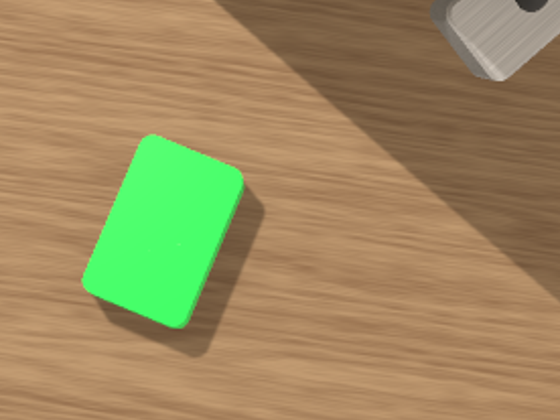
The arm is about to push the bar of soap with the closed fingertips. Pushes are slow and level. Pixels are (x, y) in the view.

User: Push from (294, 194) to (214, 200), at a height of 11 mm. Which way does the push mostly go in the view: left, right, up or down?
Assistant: left

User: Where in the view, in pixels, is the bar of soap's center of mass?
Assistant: (164, 233)

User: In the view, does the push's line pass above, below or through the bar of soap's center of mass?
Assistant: Above it

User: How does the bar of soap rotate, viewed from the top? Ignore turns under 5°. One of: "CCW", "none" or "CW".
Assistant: CCW
